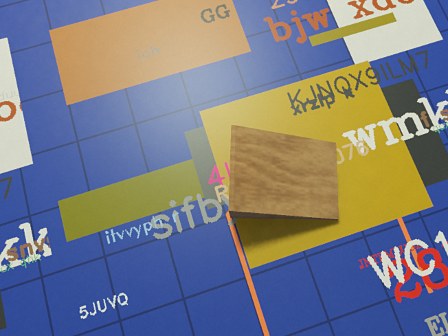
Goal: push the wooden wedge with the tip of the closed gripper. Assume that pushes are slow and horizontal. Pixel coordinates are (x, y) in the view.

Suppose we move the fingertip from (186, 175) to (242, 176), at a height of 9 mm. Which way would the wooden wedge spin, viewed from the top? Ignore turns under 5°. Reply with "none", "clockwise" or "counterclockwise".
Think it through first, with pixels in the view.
In the view, it goes mostly right.
The center of mass is at (271, 176).
The push's line passes through the center of mass.
Pushing right, through the center of mass, slides it with almost no turn.
Answer: none
